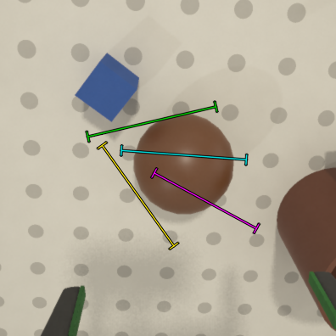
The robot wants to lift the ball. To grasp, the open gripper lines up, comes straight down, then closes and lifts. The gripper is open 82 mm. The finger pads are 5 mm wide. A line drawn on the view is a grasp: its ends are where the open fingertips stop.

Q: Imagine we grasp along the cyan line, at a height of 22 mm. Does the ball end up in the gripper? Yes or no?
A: Yes
